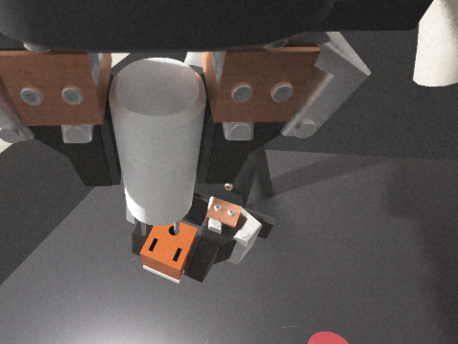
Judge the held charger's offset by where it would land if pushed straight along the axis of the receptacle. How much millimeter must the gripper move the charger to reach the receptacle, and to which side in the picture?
3.9 mm to the right
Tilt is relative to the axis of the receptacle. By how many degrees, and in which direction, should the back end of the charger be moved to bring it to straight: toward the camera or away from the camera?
3°, toward the camera
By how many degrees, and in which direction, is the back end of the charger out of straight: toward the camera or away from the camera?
3°, away from the camera
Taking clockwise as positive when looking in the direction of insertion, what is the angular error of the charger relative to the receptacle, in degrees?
-26°
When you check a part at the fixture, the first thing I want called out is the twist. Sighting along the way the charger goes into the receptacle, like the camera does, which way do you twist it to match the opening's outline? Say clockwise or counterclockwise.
clockwise
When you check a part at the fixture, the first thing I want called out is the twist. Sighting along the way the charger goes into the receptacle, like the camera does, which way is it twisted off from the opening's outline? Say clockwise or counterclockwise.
counterclockwise
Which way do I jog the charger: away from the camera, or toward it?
away
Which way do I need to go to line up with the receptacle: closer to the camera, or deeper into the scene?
Deeper into the scene.
